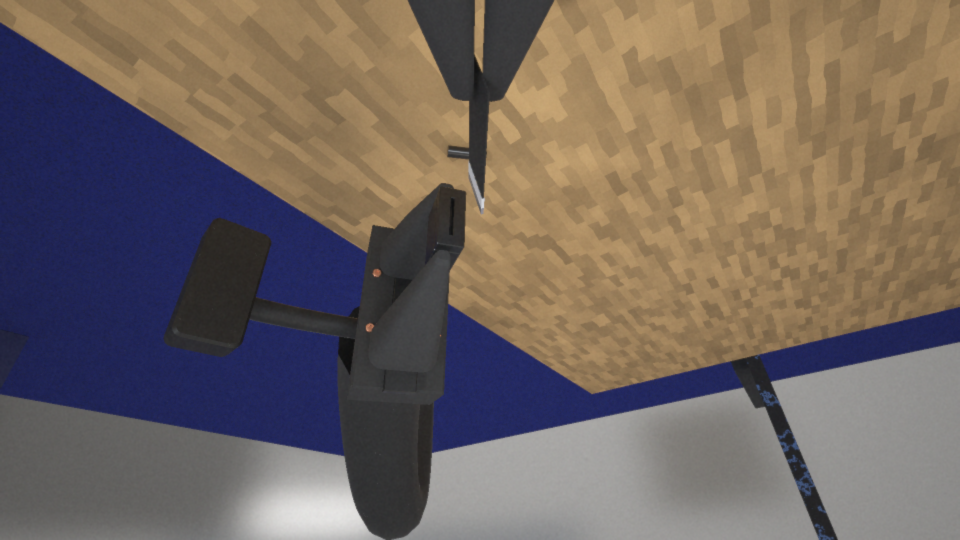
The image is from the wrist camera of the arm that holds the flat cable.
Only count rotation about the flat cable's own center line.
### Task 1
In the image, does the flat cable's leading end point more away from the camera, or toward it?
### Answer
away

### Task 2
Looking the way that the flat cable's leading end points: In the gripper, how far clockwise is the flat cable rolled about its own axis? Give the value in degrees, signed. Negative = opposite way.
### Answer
-17.3

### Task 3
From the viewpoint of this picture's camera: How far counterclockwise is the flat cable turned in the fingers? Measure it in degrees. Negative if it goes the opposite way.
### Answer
17.3

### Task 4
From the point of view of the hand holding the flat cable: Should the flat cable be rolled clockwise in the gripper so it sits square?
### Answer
yes

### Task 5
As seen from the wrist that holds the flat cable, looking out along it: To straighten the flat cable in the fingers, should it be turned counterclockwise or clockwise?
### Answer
clockwise
